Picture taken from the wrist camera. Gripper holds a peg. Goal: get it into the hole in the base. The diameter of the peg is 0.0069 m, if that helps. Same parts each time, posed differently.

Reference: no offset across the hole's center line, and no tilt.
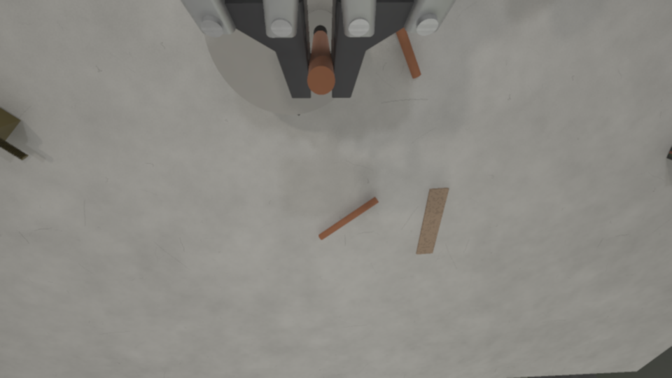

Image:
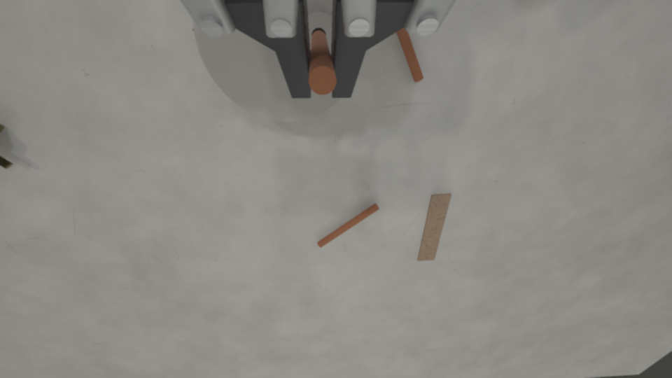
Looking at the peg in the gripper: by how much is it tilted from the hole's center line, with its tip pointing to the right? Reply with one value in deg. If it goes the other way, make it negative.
0

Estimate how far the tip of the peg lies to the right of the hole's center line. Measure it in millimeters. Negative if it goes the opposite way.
0.0

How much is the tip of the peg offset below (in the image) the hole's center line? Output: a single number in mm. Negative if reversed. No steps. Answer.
-0.2

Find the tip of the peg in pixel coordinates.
(318, 39)

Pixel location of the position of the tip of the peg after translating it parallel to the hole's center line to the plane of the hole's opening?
(318, 35)

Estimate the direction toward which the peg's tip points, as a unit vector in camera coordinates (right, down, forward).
[-0.04, -0.59, 0.81]

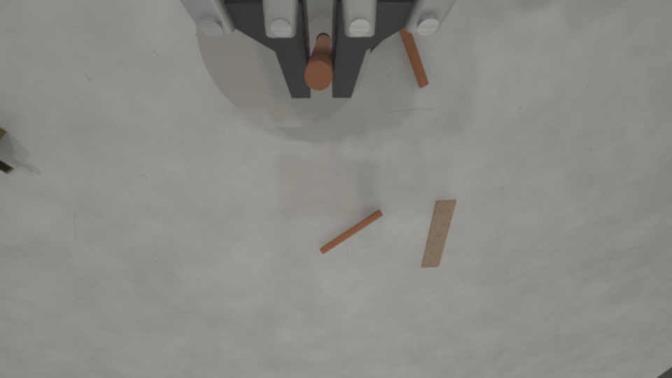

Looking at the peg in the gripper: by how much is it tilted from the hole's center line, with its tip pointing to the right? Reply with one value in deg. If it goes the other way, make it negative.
2

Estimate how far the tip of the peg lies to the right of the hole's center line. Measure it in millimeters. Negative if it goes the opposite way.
0.0

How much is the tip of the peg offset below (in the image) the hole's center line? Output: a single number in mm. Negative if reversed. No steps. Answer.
0.0

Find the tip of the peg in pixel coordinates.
(323, 43)

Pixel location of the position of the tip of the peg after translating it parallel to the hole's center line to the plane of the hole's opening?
(323, 41)

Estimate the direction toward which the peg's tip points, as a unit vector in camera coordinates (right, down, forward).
[0.01, -0.56, 0.83]

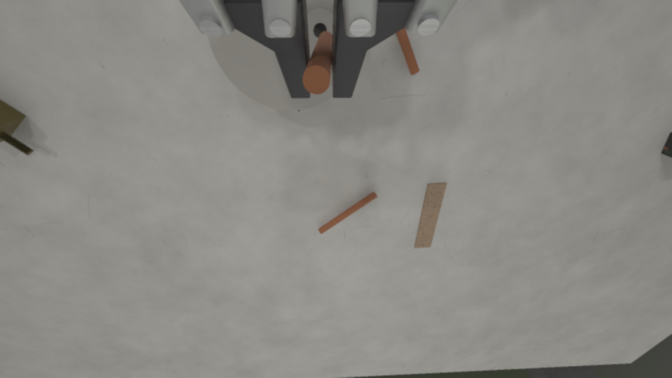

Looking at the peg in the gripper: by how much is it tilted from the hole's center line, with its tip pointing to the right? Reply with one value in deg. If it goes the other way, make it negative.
3

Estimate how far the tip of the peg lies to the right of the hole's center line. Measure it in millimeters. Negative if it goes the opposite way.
2.7

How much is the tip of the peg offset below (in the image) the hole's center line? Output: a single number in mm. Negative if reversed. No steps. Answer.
0.4

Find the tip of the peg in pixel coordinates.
(326, 39)

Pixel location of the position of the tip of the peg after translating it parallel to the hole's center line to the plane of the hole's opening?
(325, 31)

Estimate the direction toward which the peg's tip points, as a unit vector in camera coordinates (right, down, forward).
[0.03, -0.59, 0.81]

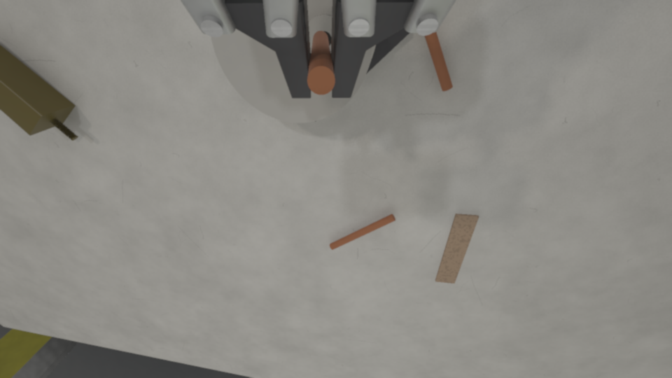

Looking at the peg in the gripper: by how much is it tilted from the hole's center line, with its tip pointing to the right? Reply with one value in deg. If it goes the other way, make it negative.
-13

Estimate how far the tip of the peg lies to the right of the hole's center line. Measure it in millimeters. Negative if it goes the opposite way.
-0.1

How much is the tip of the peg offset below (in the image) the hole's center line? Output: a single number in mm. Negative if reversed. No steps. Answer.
-1.3

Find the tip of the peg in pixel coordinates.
(320, 39)

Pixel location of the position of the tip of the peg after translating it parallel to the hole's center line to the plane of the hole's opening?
(324, 36)

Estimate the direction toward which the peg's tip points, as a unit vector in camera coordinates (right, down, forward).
[-0.02, -0.59, 0.81]
